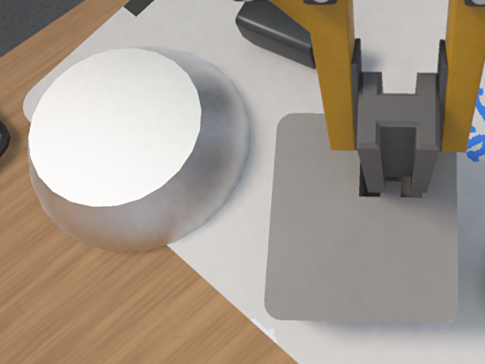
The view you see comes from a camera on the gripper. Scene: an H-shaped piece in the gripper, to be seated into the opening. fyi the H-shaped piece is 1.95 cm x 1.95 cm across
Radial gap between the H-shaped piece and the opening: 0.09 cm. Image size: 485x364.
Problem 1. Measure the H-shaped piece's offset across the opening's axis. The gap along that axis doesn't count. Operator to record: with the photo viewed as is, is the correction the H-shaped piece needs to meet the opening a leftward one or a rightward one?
Leftward

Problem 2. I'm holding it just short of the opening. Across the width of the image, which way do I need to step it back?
To the left.

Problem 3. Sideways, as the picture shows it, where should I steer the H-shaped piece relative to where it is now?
Further left
